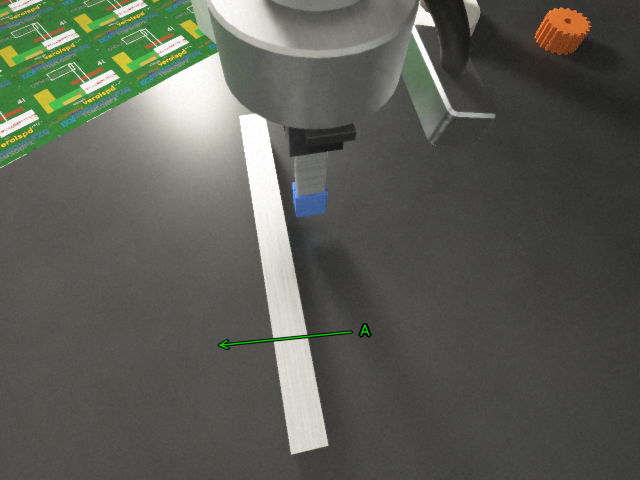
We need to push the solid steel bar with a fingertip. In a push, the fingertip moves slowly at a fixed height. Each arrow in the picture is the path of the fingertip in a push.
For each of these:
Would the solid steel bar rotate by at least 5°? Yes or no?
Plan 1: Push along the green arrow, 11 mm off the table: Yes
